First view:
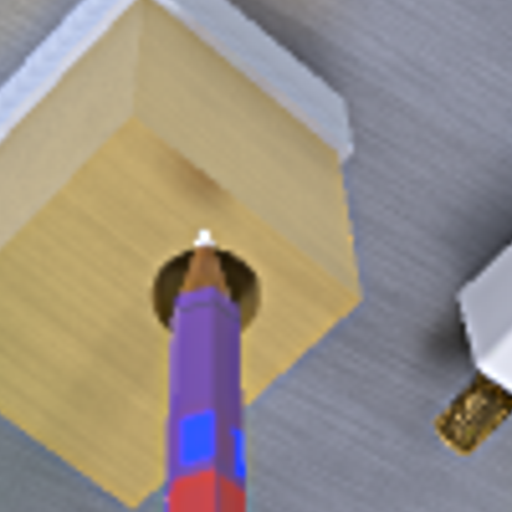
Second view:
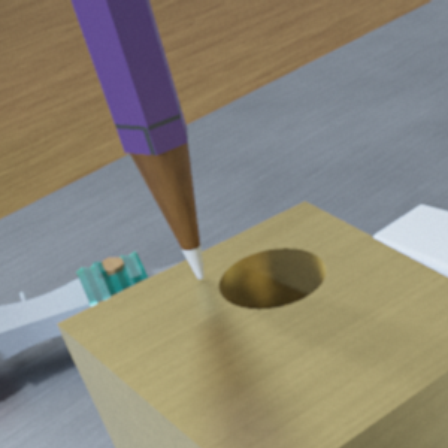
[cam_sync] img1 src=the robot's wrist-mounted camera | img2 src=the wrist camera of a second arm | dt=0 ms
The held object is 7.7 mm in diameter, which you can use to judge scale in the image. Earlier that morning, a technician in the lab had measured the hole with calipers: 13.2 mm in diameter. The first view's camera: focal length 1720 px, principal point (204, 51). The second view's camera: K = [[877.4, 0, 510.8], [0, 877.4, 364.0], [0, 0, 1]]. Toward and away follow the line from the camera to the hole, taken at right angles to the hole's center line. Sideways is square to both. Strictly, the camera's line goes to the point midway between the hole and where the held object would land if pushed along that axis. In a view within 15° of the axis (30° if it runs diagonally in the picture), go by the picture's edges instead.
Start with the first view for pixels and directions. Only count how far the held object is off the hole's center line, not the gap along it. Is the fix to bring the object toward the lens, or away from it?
Away from the lens, 9 mm.
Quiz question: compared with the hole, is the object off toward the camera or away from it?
Toward it
